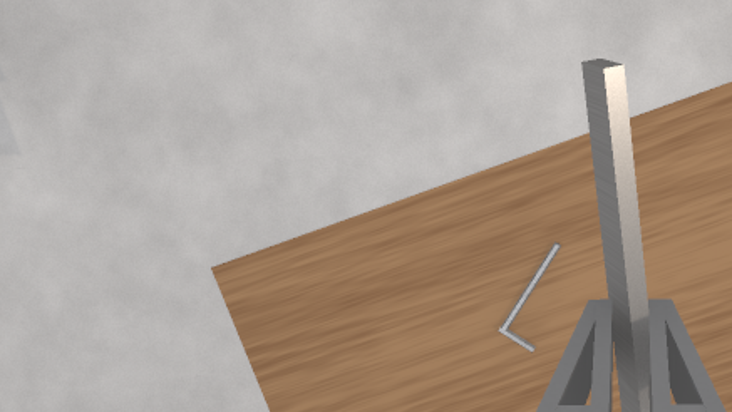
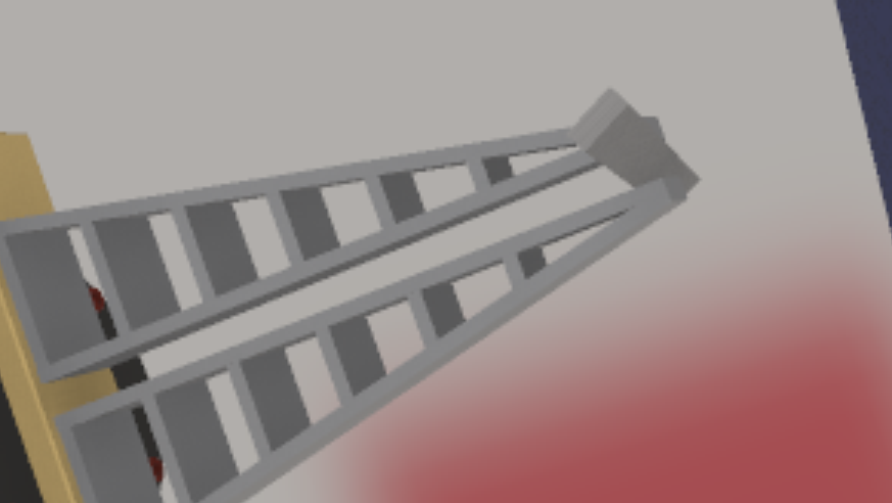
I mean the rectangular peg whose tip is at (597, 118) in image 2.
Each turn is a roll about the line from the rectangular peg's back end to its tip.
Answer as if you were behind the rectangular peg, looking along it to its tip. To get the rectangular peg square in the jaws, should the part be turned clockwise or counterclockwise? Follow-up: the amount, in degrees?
counterclockwise, 27°

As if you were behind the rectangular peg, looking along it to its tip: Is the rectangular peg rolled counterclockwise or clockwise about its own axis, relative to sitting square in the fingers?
clockwise

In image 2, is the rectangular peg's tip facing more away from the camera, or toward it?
toward
